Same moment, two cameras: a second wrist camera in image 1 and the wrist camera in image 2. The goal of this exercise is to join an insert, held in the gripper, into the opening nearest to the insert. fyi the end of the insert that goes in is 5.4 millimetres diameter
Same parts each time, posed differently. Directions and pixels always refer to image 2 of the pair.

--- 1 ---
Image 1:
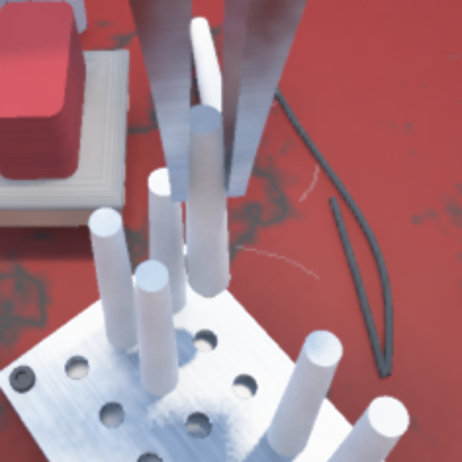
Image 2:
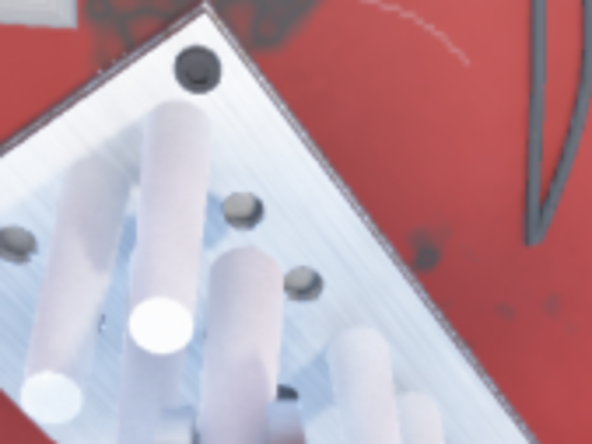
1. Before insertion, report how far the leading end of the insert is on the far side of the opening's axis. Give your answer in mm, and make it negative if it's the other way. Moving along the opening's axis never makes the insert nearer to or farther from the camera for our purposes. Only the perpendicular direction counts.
-3
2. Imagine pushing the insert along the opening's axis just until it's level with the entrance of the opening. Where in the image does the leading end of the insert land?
[245, 191]

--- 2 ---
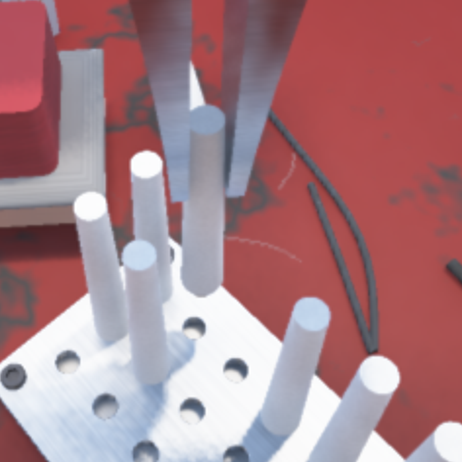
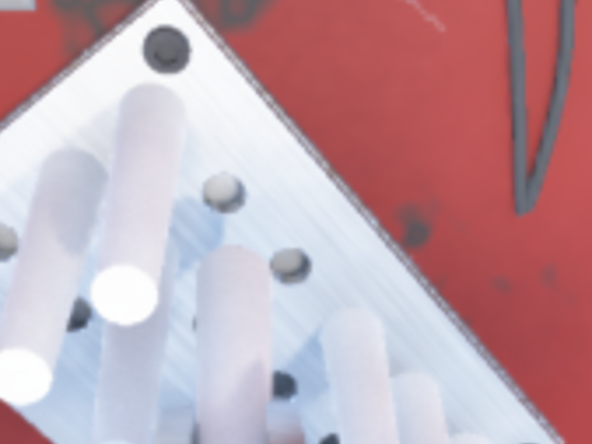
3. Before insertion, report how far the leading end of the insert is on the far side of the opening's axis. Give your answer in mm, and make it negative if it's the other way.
0
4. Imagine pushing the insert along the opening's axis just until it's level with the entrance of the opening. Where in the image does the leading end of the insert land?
[234, 196]

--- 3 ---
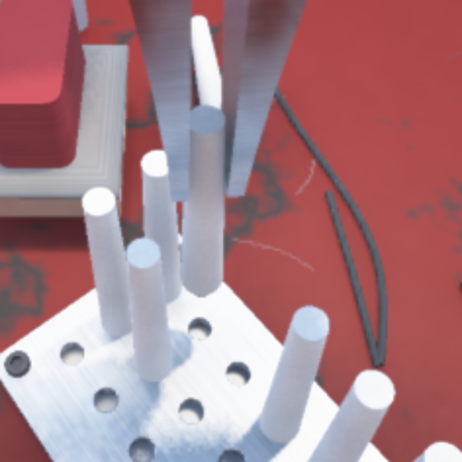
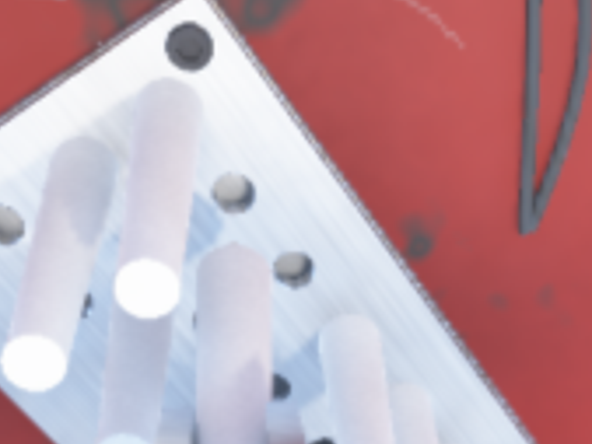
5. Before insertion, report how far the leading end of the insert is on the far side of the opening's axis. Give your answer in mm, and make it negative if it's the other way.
0
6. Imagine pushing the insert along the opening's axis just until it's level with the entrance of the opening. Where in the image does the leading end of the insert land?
[234, 193]
